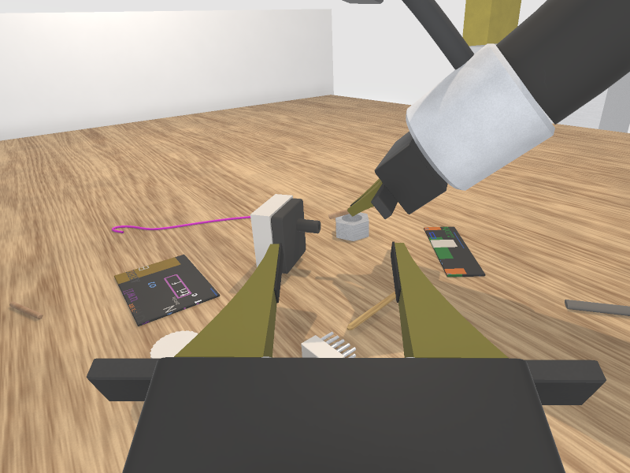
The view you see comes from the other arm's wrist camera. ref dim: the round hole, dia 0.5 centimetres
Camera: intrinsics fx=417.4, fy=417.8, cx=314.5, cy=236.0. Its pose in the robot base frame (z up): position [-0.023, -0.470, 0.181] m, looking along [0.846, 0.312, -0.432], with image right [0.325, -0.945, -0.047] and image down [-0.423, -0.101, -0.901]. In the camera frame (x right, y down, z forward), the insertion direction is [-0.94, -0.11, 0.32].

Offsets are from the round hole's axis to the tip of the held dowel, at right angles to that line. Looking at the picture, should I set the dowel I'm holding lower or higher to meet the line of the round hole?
lower
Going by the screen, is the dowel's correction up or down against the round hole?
The correction is down on the screen.
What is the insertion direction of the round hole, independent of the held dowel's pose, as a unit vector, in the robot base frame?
[0.01, 1.00, 0.00]
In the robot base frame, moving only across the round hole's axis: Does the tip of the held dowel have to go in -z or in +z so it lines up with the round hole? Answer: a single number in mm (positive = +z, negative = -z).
-10.1
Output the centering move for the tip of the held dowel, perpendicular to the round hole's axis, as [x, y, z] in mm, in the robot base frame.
[-0.1, 0.0, -10.1]
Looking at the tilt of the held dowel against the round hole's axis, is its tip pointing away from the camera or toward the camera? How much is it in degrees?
Can't tell exactly from this view: probably between 11° toward and 31° away. A closer look or another angle would help.
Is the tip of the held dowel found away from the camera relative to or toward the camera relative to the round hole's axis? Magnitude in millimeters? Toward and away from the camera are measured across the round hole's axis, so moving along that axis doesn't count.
Hard to tell from this view: somewhere between 11.0 mm toward and 0.0 mm. A closer look or another angle would help.
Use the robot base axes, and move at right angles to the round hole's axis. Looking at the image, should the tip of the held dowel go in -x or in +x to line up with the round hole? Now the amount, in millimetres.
-x, 0.1 mm
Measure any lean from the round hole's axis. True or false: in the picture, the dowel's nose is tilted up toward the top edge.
False
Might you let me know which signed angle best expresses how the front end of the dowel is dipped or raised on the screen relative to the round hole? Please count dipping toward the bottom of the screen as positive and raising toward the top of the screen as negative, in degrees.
+21°
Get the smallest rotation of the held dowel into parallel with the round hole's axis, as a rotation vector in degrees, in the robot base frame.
[17, 0, -14]
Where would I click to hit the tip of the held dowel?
(329, 216)
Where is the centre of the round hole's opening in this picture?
(319, 227)
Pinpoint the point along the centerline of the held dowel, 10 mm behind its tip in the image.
(340, 213)
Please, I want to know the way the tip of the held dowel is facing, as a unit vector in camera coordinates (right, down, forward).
[-0.94, 0.26, 0.23]
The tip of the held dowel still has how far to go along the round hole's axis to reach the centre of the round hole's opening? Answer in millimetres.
9.2 mm
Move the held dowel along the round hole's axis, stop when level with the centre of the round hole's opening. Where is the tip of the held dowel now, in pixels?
(318, 215)
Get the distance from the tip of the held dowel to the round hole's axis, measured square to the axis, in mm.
10.1 mm
